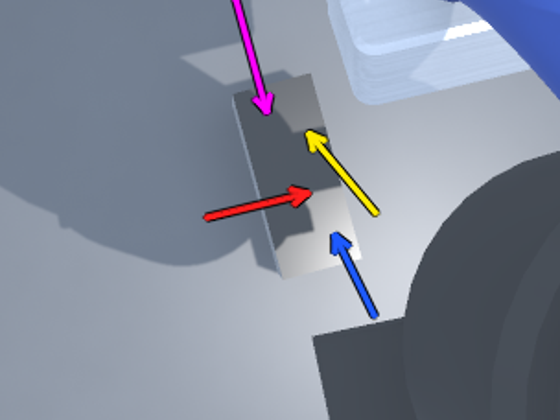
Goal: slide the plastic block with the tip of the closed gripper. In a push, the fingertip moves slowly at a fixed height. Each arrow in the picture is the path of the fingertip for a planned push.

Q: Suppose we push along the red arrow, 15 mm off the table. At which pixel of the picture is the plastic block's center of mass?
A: [293, 177]

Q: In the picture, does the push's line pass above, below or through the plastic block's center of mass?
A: Below it

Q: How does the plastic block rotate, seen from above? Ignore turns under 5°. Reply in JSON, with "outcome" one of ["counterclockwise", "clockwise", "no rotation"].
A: {"outcome": "counterclockwise"}
